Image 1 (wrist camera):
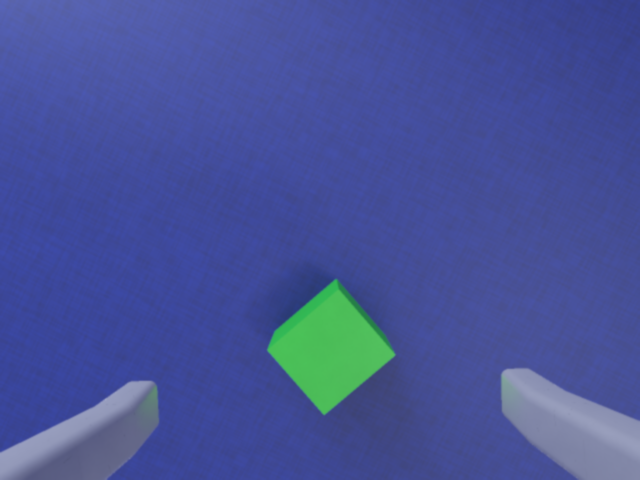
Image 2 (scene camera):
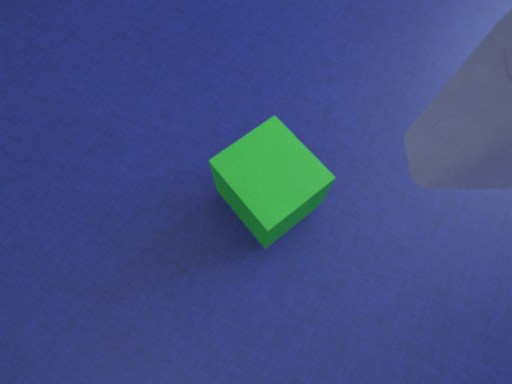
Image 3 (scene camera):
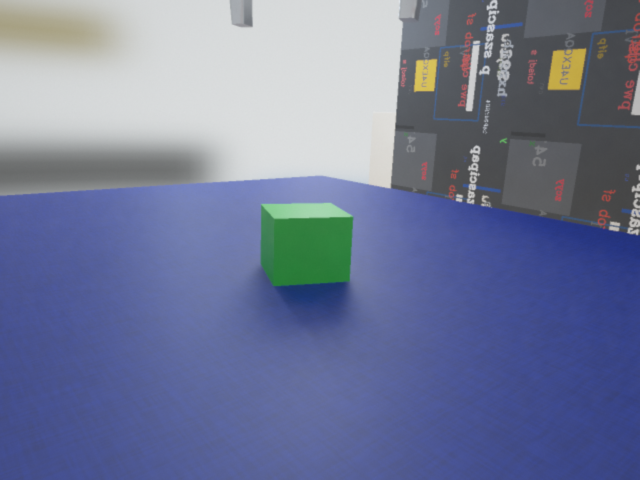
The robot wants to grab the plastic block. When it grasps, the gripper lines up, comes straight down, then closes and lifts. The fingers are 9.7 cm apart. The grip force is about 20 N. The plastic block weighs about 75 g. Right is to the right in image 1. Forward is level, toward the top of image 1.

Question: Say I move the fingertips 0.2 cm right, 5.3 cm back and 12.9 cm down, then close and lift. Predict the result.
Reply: It slips out as the fingers close.

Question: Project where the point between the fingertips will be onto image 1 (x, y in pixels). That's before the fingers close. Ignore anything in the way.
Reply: (329, 406)
